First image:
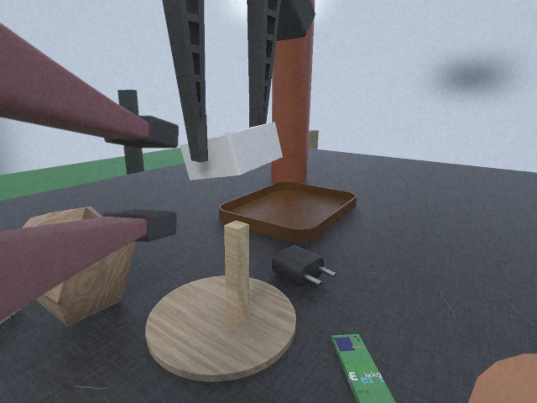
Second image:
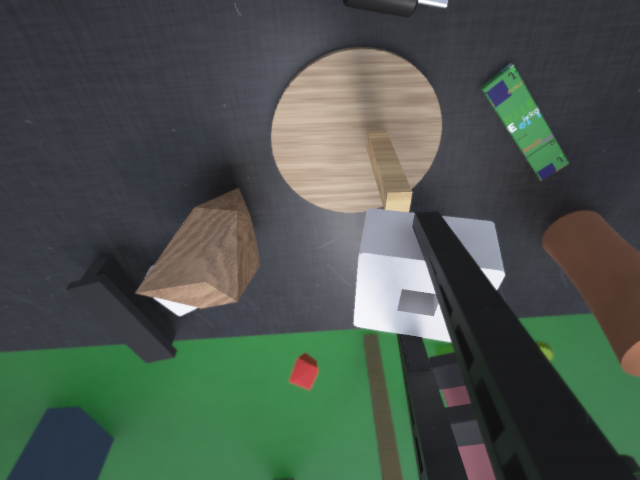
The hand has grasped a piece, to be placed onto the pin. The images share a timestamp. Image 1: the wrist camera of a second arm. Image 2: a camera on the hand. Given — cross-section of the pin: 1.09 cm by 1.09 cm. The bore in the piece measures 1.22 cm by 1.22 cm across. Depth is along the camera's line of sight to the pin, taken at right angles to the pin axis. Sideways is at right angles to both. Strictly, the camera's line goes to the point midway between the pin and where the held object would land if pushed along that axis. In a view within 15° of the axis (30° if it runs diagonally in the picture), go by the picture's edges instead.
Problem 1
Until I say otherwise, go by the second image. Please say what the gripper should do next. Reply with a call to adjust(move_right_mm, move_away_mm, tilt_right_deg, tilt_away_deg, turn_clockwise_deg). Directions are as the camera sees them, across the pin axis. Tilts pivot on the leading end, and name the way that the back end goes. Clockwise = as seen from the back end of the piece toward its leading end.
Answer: adjust(-0.6, -0.2, 14, 0, 0)
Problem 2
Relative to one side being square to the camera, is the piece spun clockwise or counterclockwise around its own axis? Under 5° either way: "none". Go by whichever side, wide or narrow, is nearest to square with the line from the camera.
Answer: Clockwise
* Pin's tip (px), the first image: (236, 224)
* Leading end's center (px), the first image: (236, 168)
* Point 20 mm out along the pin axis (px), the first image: (236, 194)
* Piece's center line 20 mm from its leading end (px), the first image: (228, 135)
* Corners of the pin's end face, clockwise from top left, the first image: (224, 225), (236, 220), (249, 224), (237, 229)
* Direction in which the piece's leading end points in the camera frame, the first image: [0.23, 0.95, 0.22]
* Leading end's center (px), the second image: (418, 256)
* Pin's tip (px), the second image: (398, 202)
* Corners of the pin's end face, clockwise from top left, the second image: (387, 192), (412, 191), (408, 212), (385, 213)
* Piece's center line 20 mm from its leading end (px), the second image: (418, 300)
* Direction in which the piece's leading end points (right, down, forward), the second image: [0.20, -0.70, 0.69]
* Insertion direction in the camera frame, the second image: [-0.02, -0.63, 0.77]
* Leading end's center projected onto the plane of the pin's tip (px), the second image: (399, 202)
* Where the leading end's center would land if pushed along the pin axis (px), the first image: (237, 225)
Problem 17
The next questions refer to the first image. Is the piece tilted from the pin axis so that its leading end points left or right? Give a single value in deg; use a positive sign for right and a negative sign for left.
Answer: 13.6
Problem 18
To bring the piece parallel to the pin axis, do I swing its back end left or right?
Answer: Right
